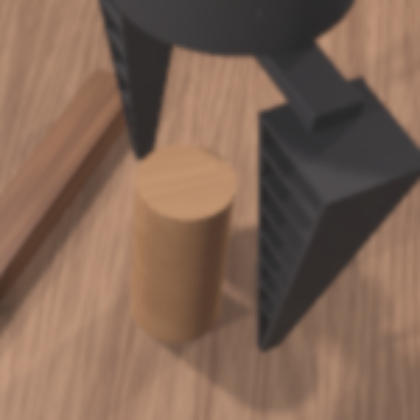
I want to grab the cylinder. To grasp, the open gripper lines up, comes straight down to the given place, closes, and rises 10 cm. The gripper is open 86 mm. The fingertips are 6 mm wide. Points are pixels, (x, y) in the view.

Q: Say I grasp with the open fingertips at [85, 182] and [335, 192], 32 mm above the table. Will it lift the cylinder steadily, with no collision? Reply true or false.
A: false
